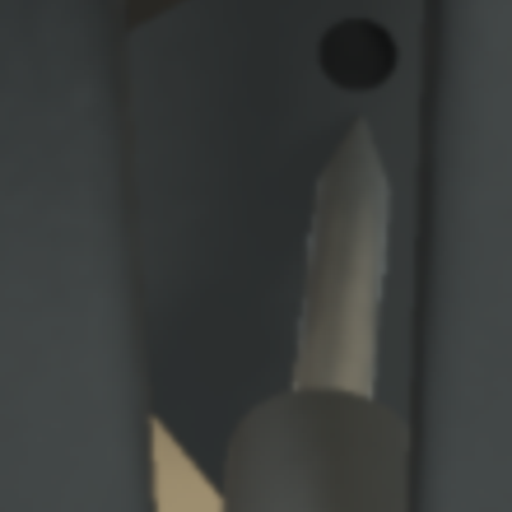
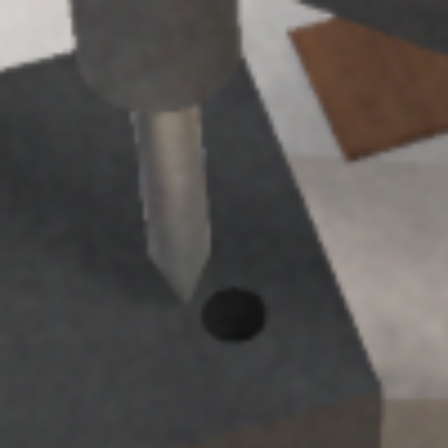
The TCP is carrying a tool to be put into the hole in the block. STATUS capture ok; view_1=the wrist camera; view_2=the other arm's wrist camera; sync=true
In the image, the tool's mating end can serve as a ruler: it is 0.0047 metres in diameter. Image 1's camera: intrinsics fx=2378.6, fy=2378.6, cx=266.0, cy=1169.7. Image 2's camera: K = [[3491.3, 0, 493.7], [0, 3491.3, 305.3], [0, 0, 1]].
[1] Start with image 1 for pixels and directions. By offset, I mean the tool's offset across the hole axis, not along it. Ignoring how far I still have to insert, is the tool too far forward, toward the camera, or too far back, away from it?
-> It's too far back.
